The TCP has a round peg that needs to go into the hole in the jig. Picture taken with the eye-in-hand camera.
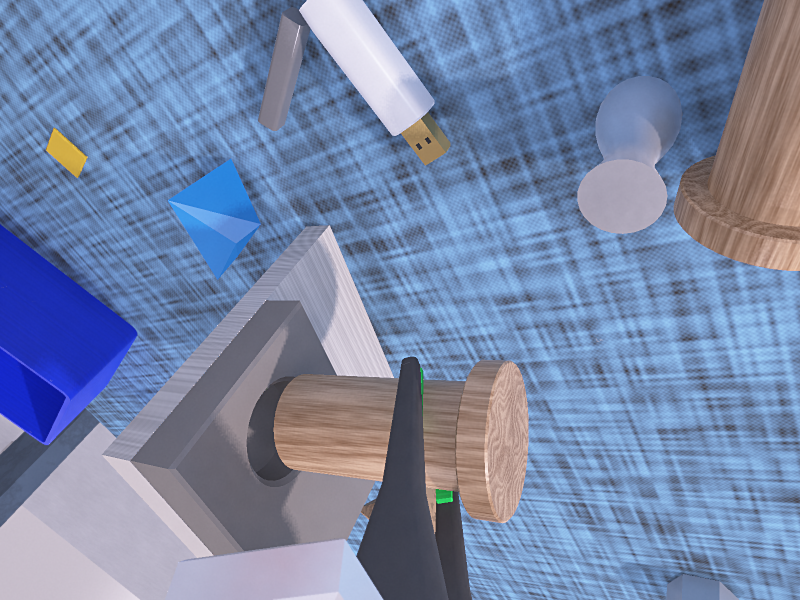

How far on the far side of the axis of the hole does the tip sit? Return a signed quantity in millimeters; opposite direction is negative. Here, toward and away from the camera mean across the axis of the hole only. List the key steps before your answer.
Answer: Tip at (303, 421), hole at (285, 430)
Gap along the axis ≈ 5.4 mm
Pushed straight in, it lands at (288, 419)
Its miss has a component of 1.4 px away from the camera
Scale that way ≈ 2.15 px/mm
Offset = 1.4 / 2.15 = 0.7 mm
=> 0.7
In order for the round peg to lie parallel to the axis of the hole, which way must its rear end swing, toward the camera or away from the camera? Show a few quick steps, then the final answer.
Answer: If it were straight, the round peg would be seen about 53° from end-on
It's seen about 55° from end-on
Its rear end leans 55 - 53 = 2° away from the camera, so its tip points toward the camera
=> toward
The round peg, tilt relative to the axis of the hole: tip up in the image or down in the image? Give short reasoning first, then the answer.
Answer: Tip at (303, 421)
50 mm back along its center line: (468, 435)
If it were straight, that would be at (465, 443)
The difference has a component of 8.4 px up in the image
At about 4.12 px/mm, that's 8.4 / 4.12 = 2.0 mm
Its rear end leans asin(2.0 / 50) = 2° that way, so its tip points down in the image
=> down
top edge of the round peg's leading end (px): (310, 374)
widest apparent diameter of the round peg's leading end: 96 px
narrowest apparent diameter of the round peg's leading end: 54 px
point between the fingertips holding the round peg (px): (429, 407)
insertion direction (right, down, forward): [-0.88, -0.01, 0.47]
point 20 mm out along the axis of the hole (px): (342, 439)
